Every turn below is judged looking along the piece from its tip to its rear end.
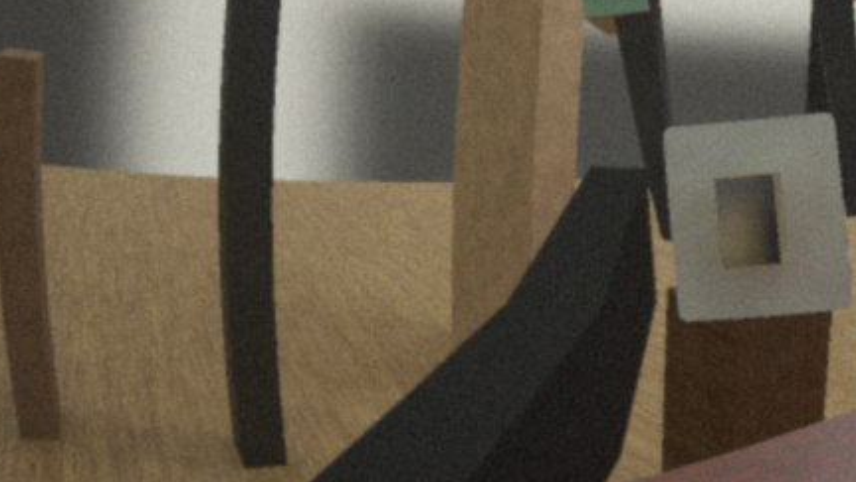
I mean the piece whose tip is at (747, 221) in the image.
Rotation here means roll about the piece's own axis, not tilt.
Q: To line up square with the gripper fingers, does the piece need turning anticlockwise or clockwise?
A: anticlockwise
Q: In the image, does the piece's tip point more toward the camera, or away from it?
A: toward
